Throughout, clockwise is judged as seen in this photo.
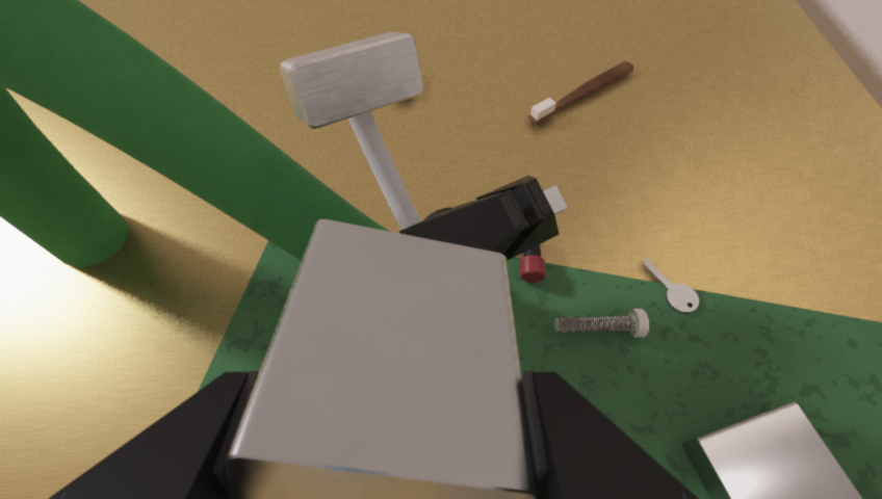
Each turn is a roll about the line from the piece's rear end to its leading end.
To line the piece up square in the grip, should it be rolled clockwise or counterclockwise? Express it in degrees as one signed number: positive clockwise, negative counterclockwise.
-13.3

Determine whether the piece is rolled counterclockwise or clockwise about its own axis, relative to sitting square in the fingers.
Clockwise

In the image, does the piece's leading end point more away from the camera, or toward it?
Away
